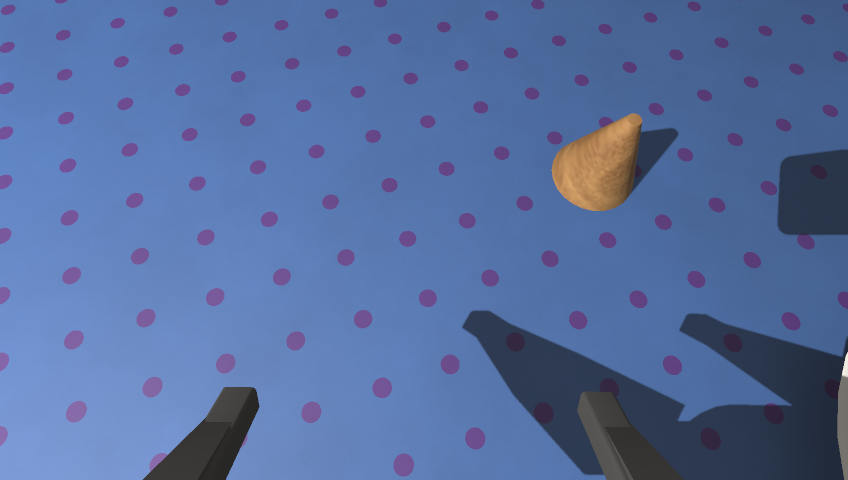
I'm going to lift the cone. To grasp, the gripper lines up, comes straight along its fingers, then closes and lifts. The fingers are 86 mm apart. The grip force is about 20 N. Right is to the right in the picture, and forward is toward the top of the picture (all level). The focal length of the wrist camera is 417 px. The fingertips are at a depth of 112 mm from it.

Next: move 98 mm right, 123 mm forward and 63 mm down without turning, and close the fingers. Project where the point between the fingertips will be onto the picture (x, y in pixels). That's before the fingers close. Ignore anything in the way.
(609, 144)

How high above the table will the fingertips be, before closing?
23 mm

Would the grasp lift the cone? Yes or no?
Yes
